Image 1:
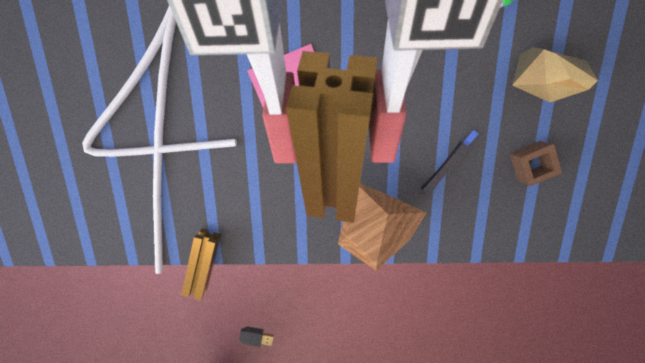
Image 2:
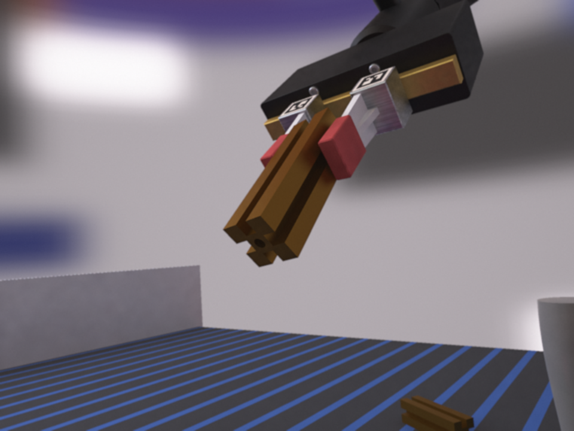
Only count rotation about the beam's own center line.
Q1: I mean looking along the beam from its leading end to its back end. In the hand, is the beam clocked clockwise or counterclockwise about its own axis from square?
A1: counterclockwise
